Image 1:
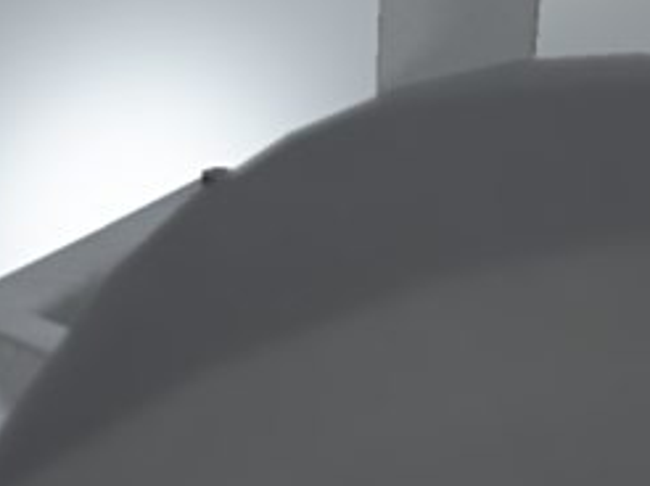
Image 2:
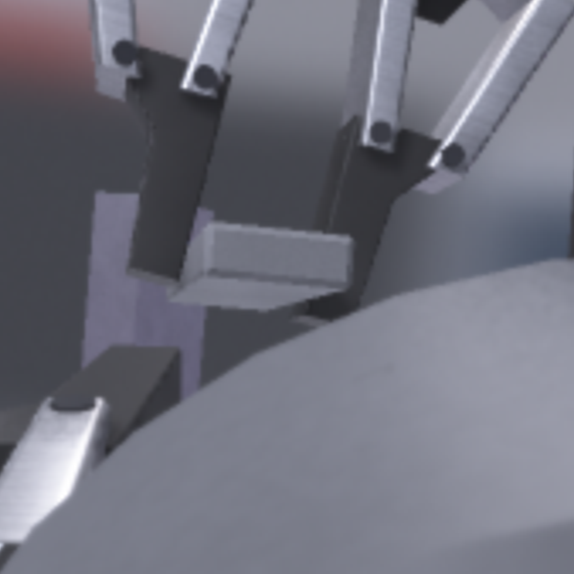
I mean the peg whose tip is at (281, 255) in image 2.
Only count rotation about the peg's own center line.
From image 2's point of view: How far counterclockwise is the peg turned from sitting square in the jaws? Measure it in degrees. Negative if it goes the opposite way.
10
